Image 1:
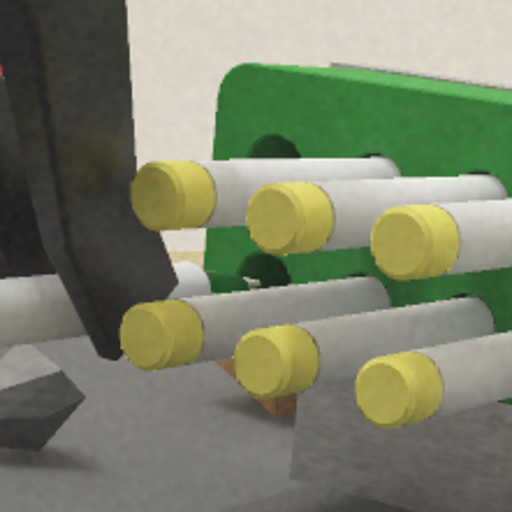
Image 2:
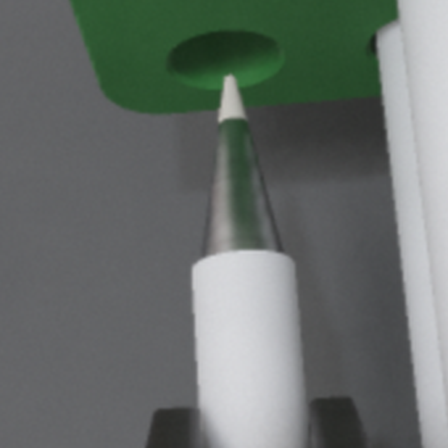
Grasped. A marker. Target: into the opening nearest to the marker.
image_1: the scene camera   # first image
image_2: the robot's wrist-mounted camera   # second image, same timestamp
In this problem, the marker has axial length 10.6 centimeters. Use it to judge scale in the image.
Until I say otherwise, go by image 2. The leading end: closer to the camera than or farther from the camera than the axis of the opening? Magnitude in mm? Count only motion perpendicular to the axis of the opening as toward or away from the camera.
Closer, 1 mm
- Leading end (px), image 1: (258, 283)
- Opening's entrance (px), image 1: (263, 285)
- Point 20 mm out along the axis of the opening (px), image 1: (209, 291)
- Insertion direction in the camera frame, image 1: [0.46, -0.16, 0.88]
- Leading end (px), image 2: (229, 78)
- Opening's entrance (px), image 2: (225, 61)
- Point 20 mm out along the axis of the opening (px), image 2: (235, 206)
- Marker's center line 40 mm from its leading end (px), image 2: (251, 386)
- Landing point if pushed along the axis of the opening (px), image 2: (228, 58)
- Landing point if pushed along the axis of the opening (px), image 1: (265, 282)
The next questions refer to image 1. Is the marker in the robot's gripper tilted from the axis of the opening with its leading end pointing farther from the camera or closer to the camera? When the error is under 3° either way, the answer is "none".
none
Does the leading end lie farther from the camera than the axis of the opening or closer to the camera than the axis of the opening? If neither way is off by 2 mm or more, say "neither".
neither
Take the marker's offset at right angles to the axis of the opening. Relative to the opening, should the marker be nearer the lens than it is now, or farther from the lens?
Farther
